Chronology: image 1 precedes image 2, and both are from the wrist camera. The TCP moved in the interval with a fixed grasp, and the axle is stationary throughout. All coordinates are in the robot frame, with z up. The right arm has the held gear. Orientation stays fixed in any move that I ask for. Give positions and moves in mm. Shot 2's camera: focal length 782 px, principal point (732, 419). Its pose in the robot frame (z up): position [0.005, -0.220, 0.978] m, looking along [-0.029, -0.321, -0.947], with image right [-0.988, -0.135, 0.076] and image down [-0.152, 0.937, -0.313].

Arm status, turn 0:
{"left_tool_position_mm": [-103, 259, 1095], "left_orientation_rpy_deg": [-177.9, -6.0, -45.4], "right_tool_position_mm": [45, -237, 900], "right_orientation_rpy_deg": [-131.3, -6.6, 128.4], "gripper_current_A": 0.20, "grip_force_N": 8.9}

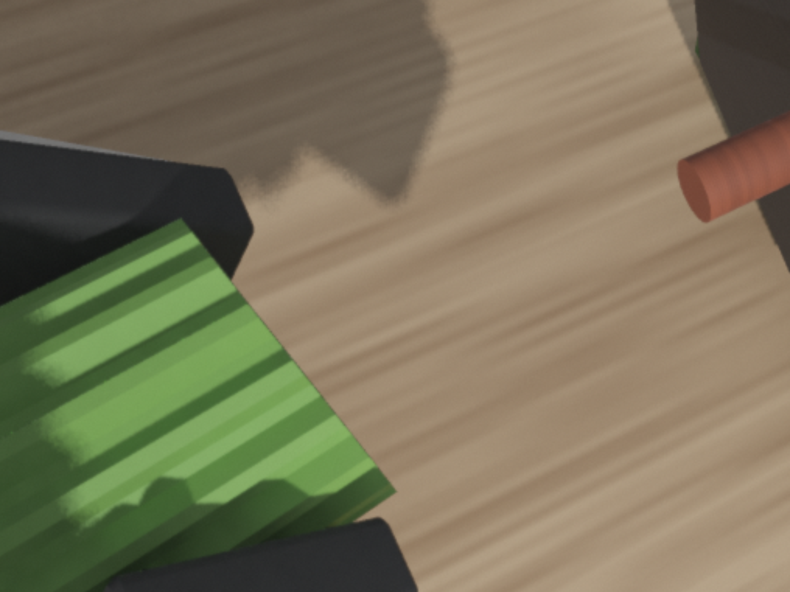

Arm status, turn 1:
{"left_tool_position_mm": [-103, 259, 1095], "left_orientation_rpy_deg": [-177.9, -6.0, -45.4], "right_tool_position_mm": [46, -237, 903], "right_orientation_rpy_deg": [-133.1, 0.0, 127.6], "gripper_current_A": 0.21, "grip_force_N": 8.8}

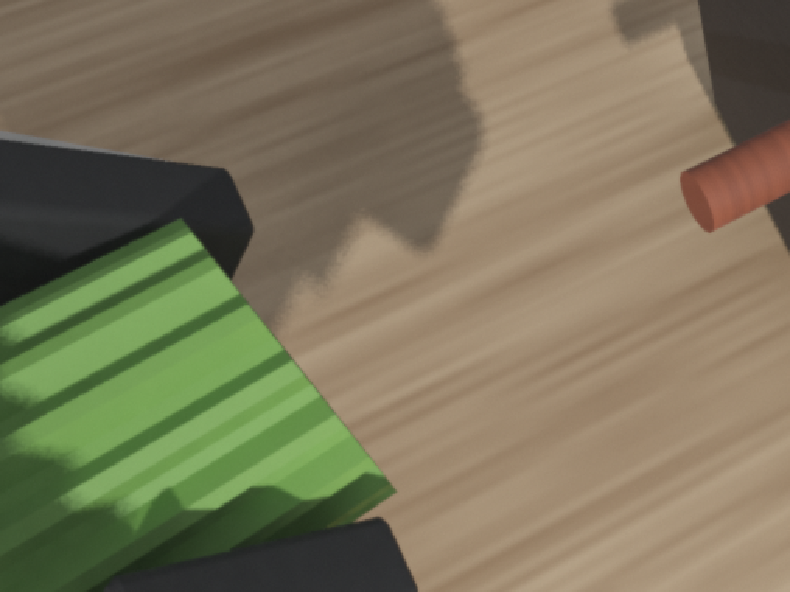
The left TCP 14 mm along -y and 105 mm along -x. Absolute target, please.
[-208, 245, 1095]

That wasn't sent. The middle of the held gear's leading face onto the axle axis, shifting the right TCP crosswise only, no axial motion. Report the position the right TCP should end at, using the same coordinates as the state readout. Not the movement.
[48, -239, 892]
